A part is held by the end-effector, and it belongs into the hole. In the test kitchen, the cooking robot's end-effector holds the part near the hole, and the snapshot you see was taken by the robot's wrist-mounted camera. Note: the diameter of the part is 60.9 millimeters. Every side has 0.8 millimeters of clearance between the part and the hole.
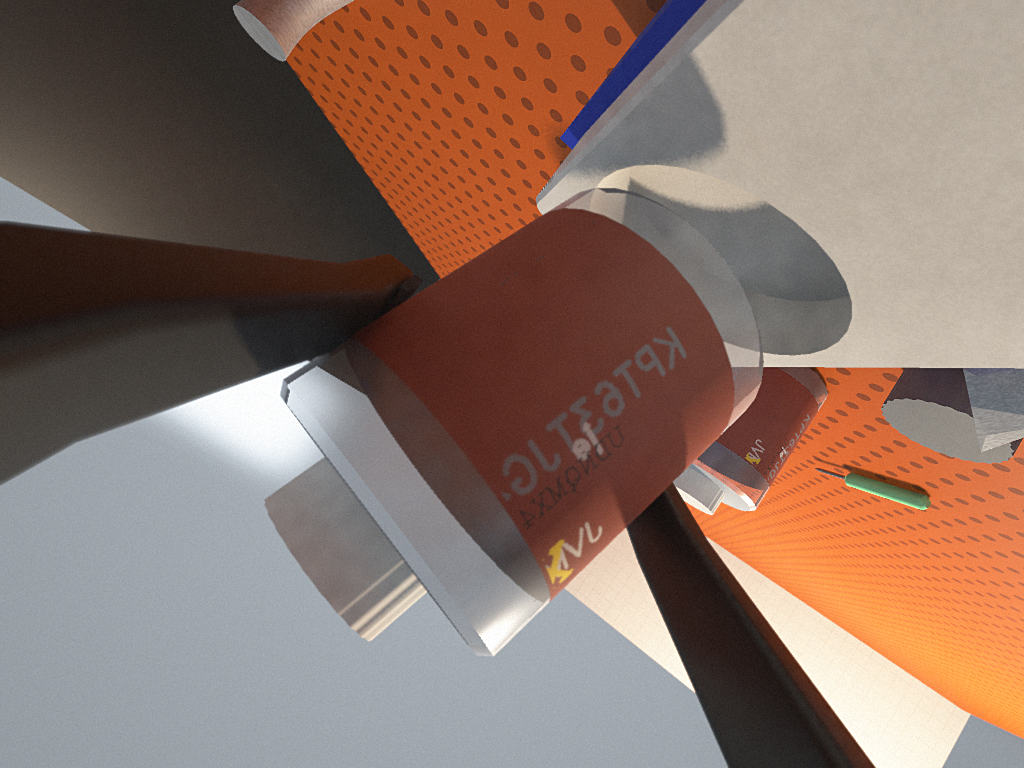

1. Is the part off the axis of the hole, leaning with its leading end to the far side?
yes
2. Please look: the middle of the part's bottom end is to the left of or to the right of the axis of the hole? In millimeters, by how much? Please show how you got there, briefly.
Leading end at (644, 312), hole at (704, 271)
Gap along the axis ≈ 15.5 mm
Pushed straight in, it lands at (680, 260)
Its miss has a component of 26.0 px left
Scale that way ≈ 4.41 px/mm
Offset = 26.0 / 4.41 = 5.9 mm
So: left, 5.9 mm
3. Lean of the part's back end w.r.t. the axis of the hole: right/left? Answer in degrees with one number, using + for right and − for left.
-14
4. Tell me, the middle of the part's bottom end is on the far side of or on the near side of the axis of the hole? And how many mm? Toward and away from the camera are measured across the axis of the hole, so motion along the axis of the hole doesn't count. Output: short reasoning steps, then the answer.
Leading end at (644, 312), hole at (704, 271)
Gap along the axis ≈ 15.5 mm
Pushed straight in, it lands at (680, 260)
Its miss has a component of 2.9 px to the far side
Scale that way ≈ 2.16 px/mm
Offset = 2.9 / 2.16 = 1.3 mm
So: far side, 1.3 mm
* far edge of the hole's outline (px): (671, 315)
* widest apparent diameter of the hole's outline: 289 px
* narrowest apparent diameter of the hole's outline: 146 px
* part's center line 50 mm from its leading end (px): (474, 446)
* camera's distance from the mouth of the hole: 13.1 cm
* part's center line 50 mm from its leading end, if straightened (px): (516, 494)
